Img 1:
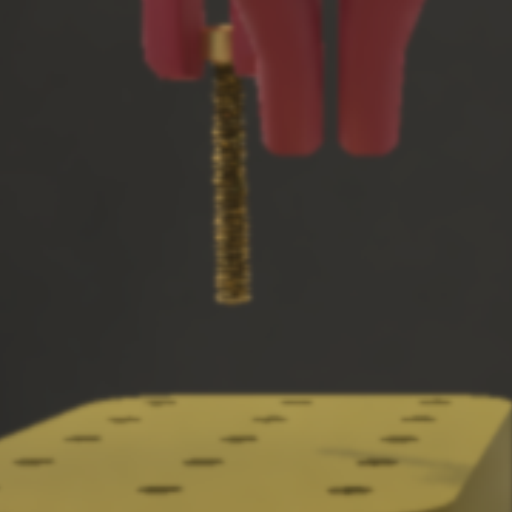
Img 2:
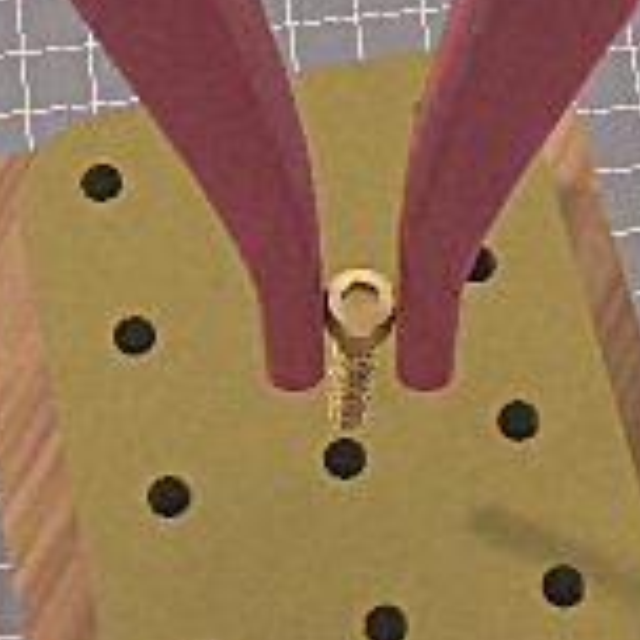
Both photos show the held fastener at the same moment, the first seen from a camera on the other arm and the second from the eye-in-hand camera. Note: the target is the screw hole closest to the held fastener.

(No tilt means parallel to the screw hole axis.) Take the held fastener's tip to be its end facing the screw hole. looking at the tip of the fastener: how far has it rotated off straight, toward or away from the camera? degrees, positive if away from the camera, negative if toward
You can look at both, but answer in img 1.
+6°

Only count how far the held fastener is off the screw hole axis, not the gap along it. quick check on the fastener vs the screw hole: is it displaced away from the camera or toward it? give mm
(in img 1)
toward the camera, 1.7 mm
